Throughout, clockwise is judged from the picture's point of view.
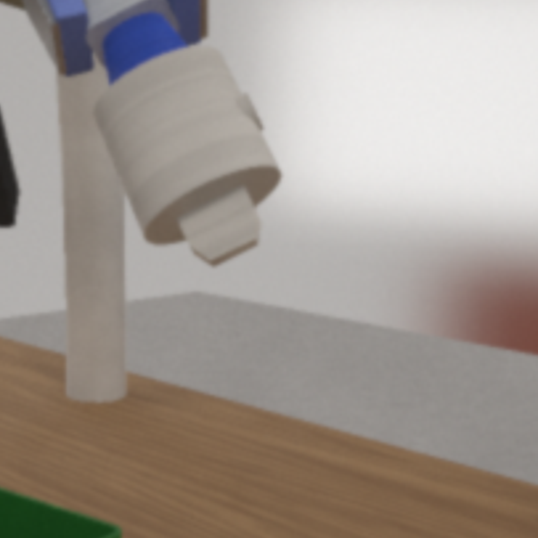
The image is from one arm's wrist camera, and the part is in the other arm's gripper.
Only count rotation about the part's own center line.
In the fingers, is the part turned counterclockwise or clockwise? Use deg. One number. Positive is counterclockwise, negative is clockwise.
+18
